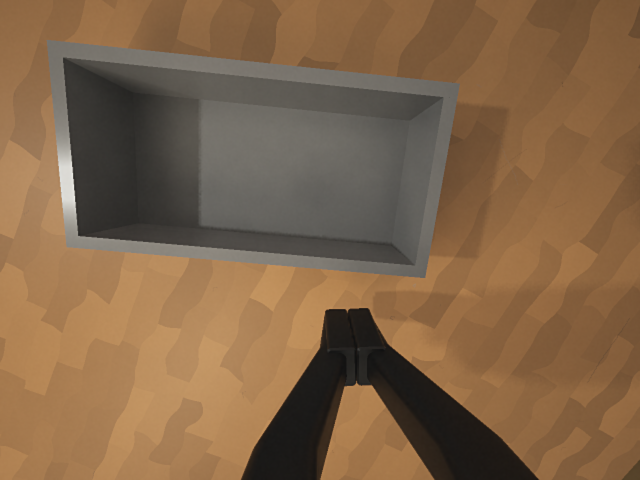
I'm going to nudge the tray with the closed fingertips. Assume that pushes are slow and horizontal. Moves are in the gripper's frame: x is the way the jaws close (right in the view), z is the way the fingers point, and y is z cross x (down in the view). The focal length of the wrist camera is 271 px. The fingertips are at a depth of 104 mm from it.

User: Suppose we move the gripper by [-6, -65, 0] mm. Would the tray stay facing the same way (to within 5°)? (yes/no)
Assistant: no

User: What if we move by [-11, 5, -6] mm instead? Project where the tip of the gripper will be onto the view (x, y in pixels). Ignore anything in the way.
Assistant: [320, 345]

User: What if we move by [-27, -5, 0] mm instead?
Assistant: [277, 315]

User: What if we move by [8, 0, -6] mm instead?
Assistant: [371, 331]

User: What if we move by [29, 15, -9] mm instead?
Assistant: [429, 372]
